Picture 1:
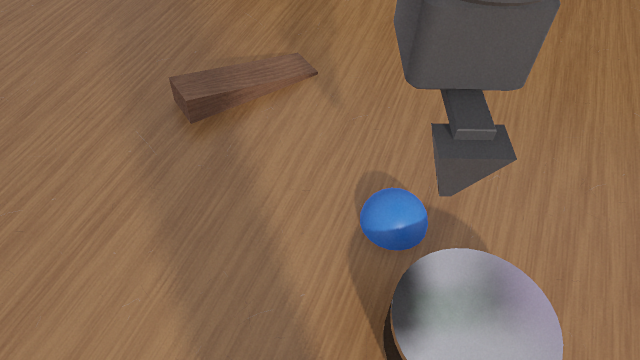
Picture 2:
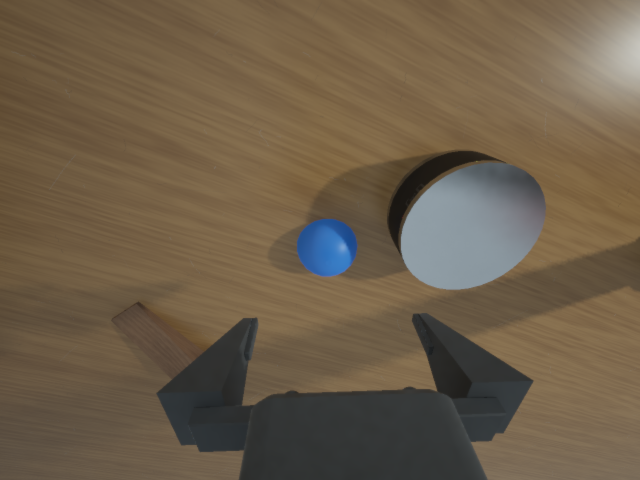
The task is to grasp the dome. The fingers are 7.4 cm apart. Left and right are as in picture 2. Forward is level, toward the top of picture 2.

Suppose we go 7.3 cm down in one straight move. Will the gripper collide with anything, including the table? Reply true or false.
true
